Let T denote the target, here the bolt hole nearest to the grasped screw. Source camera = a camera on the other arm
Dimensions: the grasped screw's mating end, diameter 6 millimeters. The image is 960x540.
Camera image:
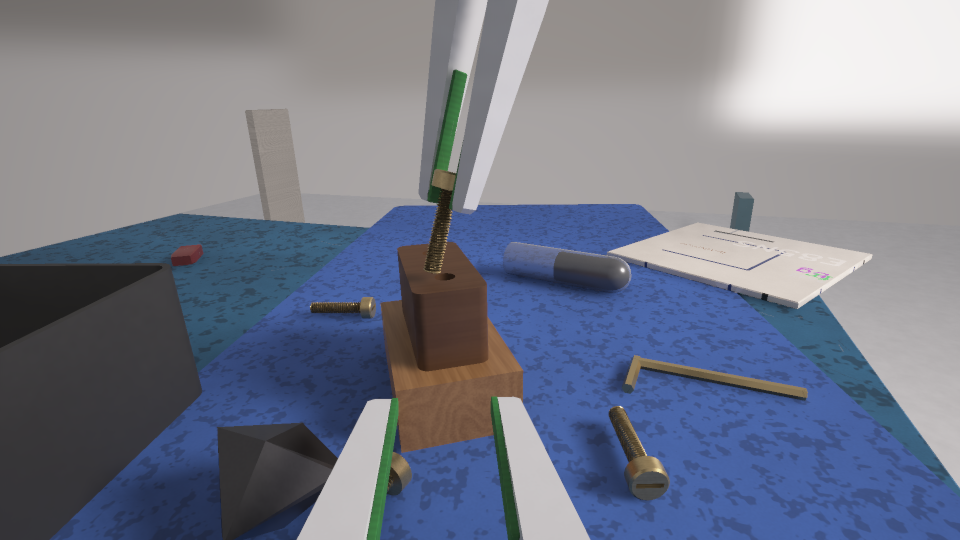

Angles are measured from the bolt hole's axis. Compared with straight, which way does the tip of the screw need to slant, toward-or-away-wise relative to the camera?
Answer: Away from the camera
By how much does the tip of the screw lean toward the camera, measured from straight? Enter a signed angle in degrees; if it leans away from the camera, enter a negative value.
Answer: 6°
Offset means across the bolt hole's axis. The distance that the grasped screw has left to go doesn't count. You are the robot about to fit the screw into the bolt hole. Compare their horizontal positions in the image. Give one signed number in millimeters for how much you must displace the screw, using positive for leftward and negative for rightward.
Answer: -4.3 mm
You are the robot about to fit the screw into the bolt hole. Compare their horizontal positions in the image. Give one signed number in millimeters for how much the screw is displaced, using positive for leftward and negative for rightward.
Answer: +4.3 mm
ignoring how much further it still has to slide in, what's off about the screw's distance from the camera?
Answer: it's too close
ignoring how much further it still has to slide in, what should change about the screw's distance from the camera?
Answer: make it farther
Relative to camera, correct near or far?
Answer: Far
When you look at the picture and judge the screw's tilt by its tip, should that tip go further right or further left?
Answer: The tip should go further right.
